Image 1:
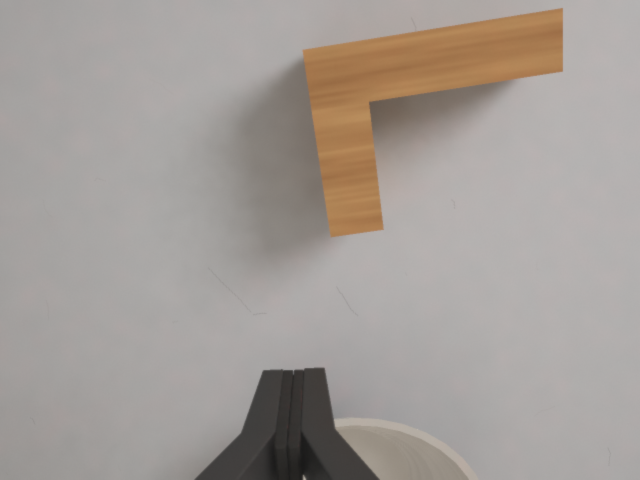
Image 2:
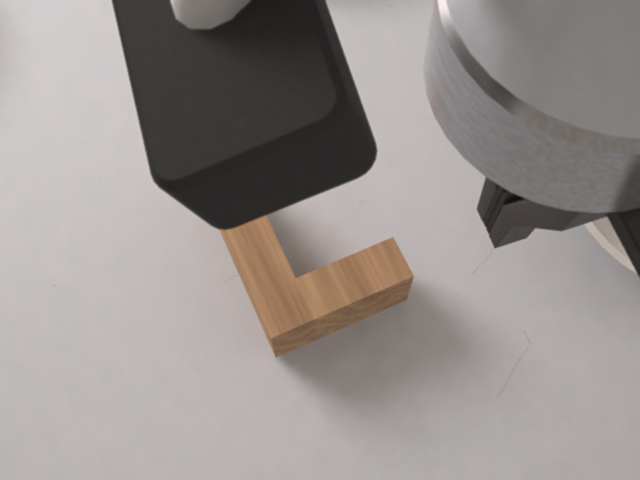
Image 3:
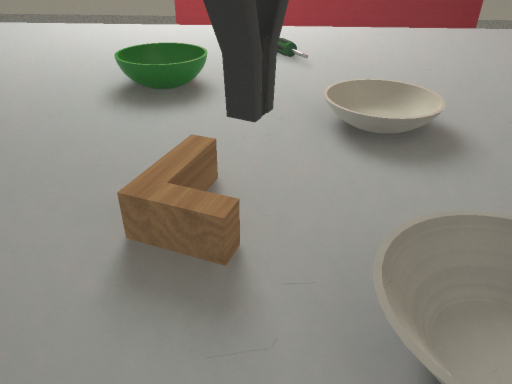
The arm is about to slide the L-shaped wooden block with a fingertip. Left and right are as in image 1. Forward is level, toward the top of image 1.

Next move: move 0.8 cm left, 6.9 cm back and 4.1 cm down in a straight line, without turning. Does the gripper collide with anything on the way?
No.
